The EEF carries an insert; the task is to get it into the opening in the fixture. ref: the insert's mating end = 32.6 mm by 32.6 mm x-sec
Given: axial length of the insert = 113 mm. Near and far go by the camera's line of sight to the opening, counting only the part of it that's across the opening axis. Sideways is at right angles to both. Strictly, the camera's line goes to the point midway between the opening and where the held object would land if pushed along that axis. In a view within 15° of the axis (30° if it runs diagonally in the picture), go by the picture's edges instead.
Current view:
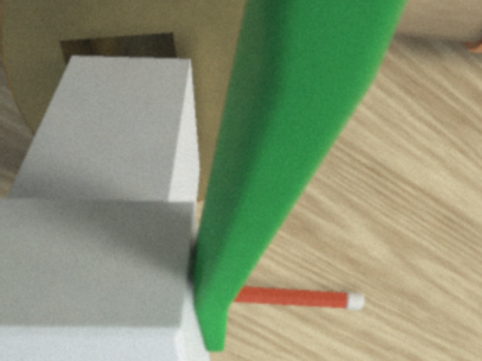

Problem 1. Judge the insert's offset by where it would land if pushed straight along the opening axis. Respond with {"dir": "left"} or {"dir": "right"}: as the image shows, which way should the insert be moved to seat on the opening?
{"dir": "left"}
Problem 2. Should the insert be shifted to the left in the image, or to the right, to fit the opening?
It should be shifted to the left.
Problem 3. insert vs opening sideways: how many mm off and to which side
4.4 mm, right
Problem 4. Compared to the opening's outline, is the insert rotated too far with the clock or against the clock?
with
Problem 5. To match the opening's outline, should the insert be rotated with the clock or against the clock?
against
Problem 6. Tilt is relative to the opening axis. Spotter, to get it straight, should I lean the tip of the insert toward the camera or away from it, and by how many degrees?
Away from the camera, 9°
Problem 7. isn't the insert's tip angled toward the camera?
yes
